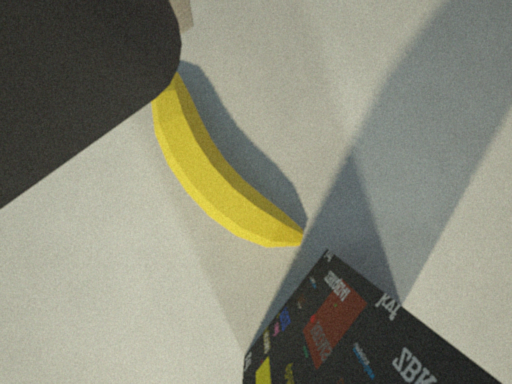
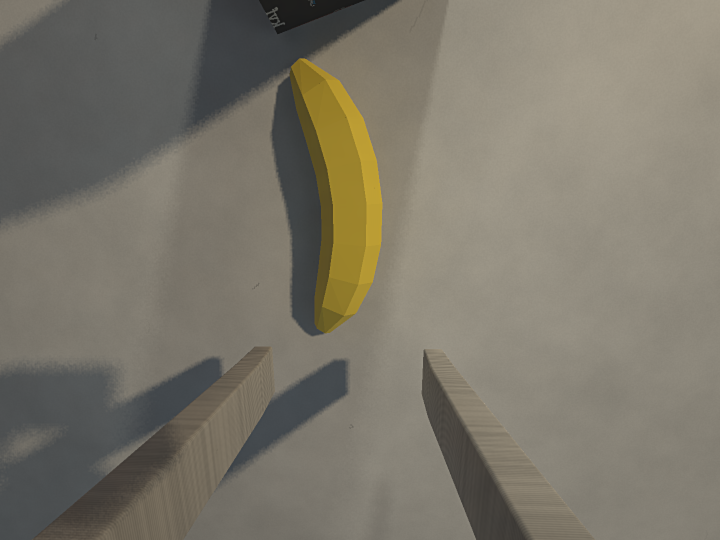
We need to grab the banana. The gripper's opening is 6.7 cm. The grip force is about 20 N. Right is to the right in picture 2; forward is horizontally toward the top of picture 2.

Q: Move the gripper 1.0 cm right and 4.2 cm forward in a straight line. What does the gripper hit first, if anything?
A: Nothing
